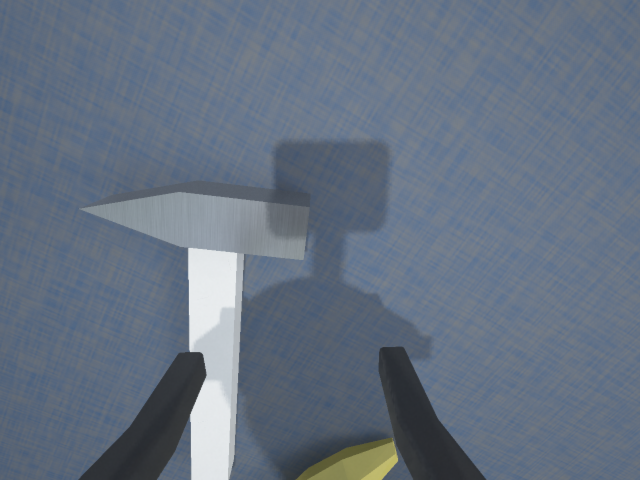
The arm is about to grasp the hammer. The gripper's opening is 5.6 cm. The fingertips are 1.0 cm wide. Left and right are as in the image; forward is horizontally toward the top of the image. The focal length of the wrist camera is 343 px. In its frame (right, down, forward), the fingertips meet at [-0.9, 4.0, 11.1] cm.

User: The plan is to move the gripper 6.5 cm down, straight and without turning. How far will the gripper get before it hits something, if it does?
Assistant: About 4.7 cm

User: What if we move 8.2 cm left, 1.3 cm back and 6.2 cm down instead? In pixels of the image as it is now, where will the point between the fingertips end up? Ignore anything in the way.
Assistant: [136, 300]

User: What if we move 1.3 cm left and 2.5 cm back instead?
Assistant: [255, 421]

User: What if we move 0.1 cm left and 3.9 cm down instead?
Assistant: [294, 300]

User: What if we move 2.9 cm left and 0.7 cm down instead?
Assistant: [208, 348]

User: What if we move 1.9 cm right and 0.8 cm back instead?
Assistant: [350, 381]

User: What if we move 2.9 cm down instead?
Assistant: [296, 312]

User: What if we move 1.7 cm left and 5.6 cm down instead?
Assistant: [263, 281]
